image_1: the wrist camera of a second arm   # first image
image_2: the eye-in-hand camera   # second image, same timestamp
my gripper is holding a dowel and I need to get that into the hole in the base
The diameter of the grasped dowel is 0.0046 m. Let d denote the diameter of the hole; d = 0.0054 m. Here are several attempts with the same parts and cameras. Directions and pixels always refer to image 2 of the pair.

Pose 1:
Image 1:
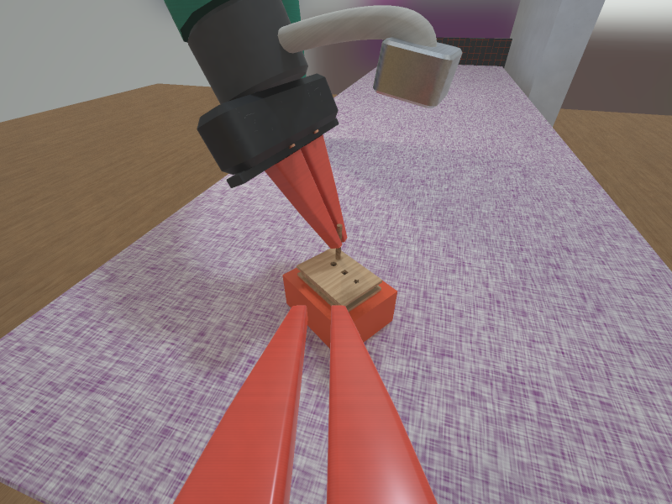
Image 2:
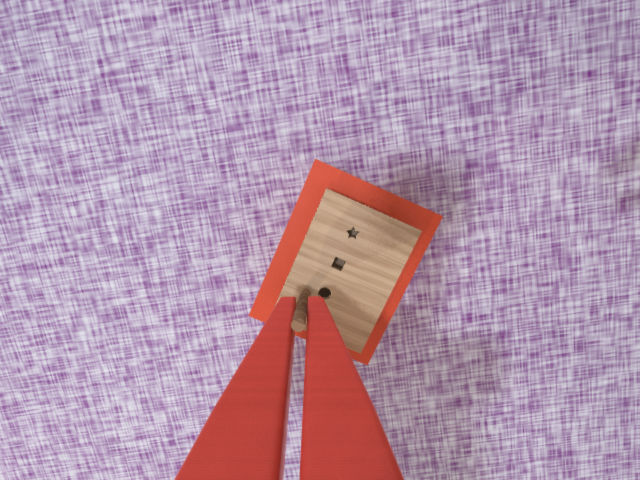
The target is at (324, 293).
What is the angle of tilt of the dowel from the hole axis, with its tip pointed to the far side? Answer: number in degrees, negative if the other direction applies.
1.8
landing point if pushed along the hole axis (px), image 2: (305, 293)
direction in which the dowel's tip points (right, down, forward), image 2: [0.03, -0.14, 0.99]
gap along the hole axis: 0.02 cm

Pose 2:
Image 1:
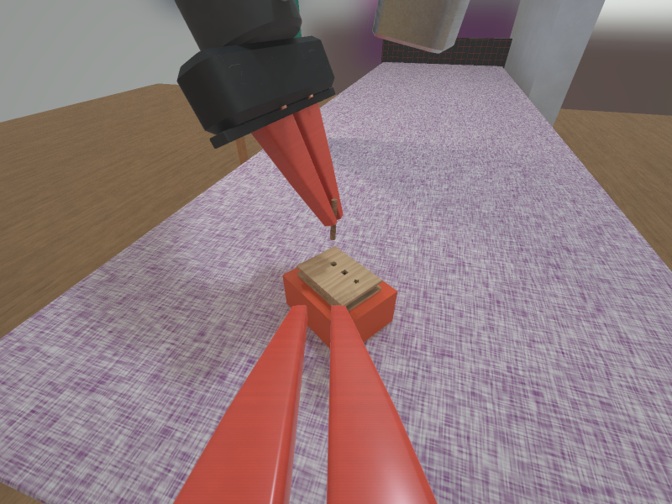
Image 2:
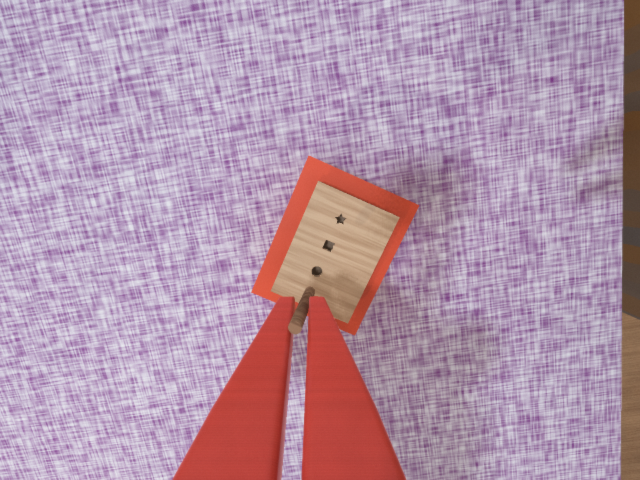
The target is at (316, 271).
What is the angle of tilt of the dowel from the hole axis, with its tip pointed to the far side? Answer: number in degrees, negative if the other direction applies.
-0.7
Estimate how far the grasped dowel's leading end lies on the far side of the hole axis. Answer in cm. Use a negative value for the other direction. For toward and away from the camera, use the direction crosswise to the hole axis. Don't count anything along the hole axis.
0.21
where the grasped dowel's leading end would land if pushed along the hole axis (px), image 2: (311, 275)
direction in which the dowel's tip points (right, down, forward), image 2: [0.11, -0.19, 0.98]
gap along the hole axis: 2.45 cm

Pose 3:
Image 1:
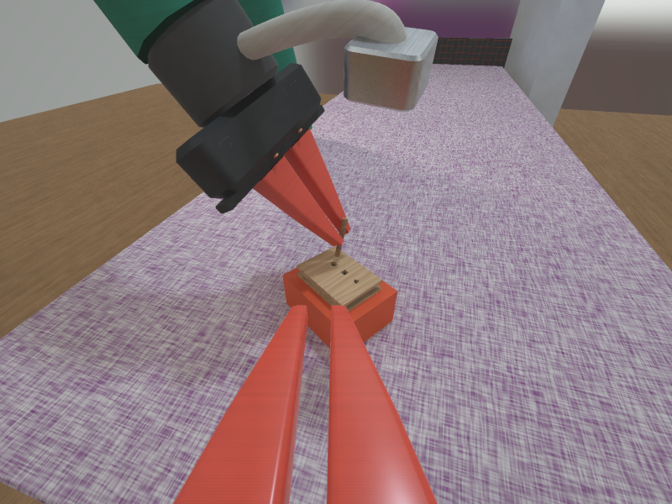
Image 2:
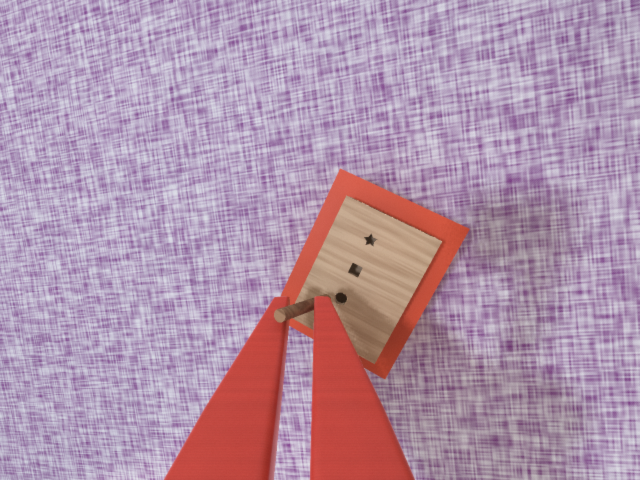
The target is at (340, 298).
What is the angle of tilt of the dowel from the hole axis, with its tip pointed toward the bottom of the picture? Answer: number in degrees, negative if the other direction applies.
5.3
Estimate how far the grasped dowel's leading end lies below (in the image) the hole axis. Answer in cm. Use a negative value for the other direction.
-0.09
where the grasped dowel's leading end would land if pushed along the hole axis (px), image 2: (328, 296)
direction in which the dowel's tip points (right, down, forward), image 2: [0.46, 0.01, 0.89]
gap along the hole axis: 0.53 cm

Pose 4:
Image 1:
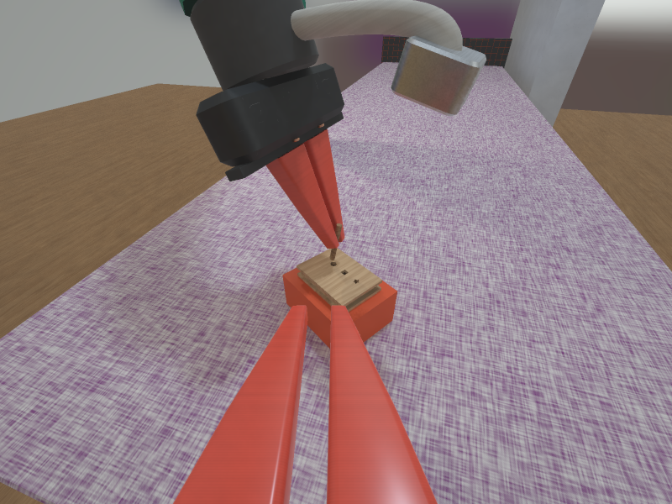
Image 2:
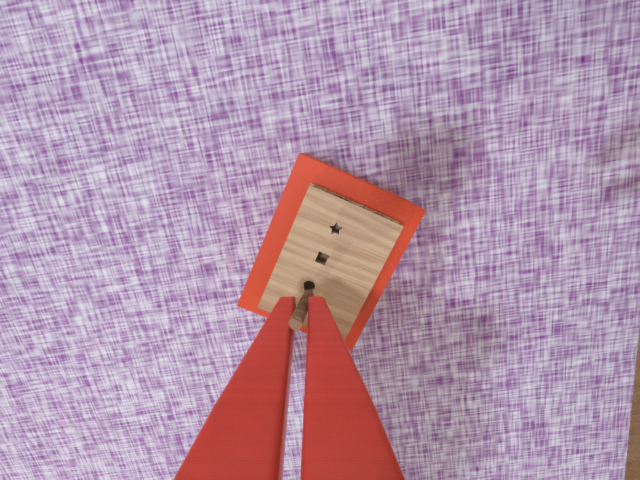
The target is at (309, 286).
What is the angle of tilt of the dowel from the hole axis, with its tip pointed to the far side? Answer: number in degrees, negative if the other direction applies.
8.5
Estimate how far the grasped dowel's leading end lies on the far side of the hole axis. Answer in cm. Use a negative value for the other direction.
0.14
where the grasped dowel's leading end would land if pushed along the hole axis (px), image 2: (309, 289)
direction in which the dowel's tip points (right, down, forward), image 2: [0.09, -0.10, 0.99]
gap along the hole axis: 0.54 cm

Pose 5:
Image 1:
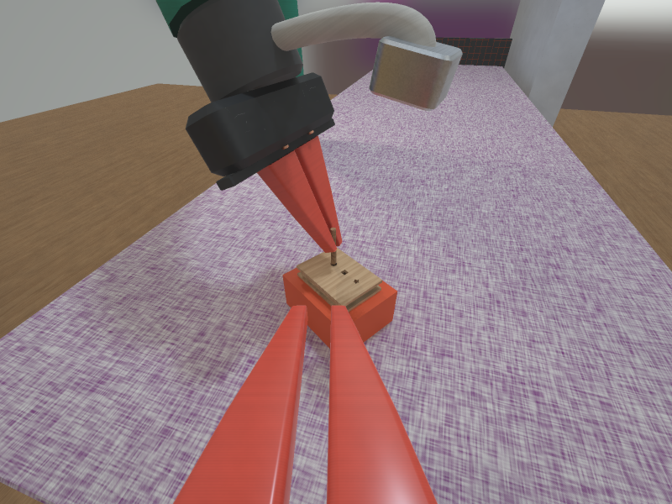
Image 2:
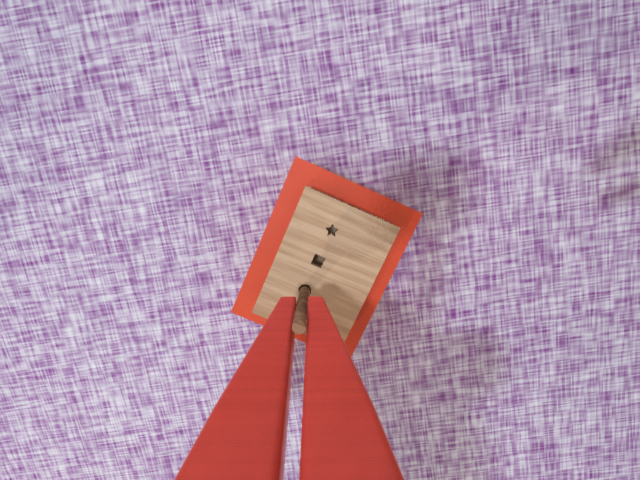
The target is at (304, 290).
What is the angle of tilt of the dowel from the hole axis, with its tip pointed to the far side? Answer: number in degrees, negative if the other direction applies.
0.0
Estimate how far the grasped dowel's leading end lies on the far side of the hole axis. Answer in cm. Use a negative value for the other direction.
0.00
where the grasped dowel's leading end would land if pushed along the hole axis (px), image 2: (304, 290)
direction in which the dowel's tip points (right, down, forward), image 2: [0.01, -0.18, 0.98]
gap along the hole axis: 0.16 cm

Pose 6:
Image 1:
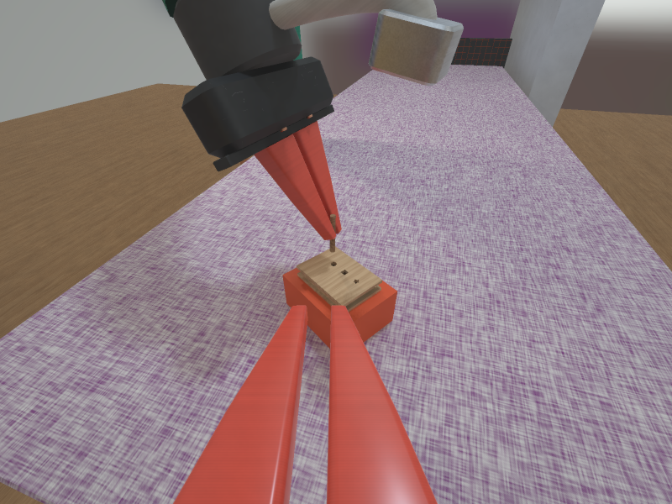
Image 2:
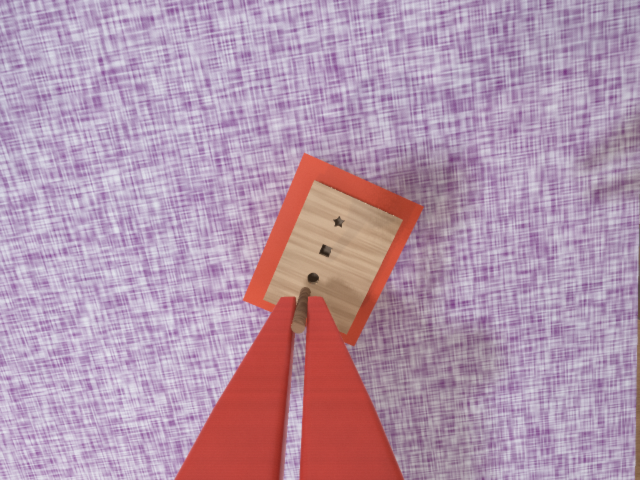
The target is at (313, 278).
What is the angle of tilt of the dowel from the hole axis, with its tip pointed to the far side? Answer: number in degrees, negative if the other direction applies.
0.7
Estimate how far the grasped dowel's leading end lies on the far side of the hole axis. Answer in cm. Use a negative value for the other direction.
0.29
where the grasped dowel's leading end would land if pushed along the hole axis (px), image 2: (306, 283)
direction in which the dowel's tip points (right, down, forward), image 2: [0.03, -0.17, 0.99]
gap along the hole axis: 1.16 cm
